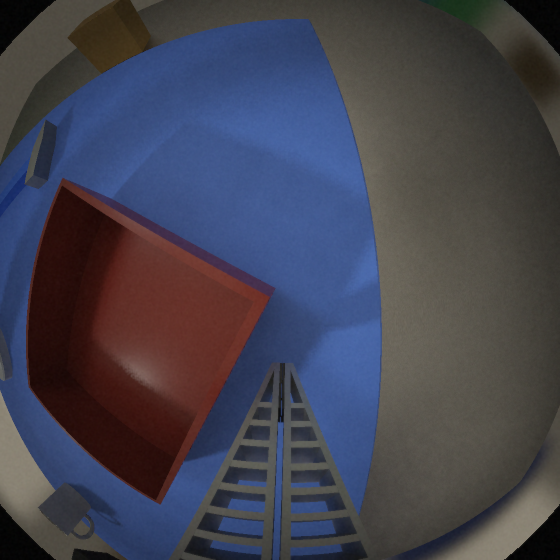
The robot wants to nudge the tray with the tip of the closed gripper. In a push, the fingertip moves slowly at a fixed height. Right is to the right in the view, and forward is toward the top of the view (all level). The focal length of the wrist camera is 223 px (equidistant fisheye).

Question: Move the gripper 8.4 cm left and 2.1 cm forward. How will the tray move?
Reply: It slides, and turns counterclockwise by about 15° (seen from above).
